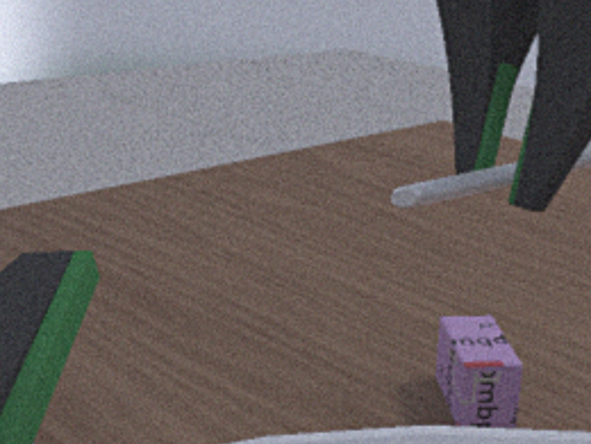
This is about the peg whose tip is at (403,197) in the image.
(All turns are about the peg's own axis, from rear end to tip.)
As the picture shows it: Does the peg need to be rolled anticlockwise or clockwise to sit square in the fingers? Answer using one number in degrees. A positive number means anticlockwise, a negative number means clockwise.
-17
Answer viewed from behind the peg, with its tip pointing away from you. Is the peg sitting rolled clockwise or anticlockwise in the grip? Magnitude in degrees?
17 degrees clockwise
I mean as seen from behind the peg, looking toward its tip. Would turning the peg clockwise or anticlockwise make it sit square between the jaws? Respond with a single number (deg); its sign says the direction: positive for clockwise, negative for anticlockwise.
-17
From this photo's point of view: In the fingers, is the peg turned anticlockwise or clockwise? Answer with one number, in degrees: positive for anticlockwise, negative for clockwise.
17
